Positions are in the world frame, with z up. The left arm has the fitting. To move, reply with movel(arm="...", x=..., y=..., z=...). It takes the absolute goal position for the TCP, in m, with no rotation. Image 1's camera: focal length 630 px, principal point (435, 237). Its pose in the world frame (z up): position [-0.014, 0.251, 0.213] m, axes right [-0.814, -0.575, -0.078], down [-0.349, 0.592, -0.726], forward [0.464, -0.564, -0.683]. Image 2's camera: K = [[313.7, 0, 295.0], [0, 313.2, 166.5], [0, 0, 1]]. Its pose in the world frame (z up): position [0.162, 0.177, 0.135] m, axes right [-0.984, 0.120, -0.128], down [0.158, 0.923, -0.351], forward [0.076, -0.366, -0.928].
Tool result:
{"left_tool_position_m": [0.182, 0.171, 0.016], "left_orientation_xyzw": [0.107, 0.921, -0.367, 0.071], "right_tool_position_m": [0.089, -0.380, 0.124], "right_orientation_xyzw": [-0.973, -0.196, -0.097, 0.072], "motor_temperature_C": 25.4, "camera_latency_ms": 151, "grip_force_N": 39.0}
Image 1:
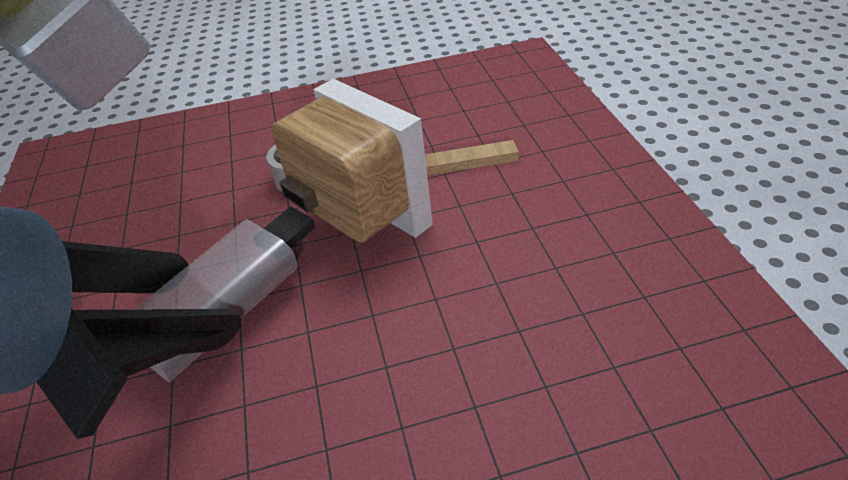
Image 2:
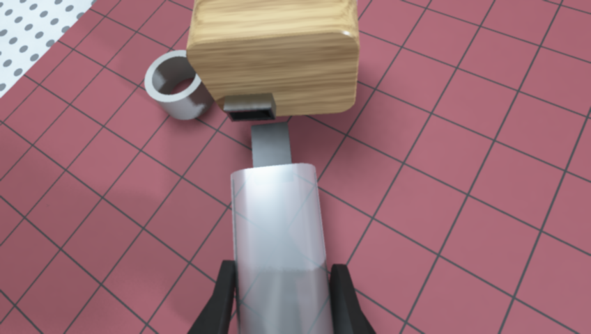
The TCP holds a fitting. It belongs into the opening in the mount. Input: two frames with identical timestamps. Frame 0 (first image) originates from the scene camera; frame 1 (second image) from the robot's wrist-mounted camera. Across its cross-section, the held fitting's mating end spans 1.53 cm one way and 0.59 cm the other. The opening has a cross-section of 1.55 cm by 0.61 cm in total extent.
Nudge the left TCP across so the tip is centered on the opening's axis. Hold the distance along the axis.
movel(arm="left", x=0.188, y=0.170, z=0.024)
